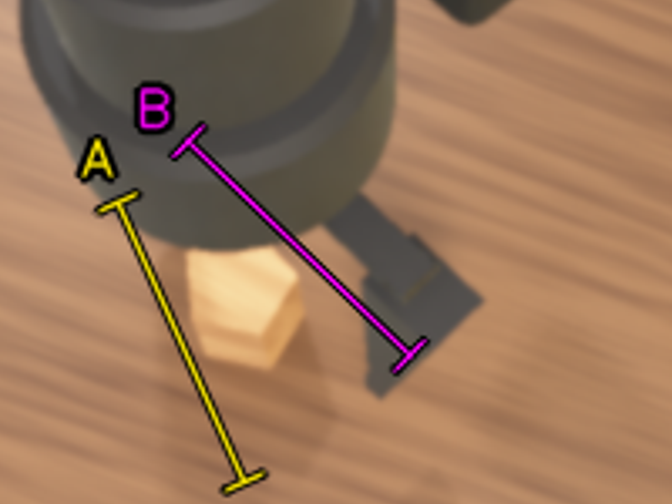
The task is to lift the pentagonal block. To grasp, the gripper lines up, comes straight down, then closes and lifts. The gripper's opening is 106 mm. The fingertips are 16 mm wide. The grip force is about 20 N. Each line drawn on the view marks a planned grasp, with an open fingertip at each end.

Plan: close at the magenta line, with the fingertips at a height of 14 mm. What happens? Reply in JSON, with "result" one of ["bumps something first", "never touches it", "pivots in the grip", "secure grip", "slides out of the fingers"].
{"result": "never touches it"}
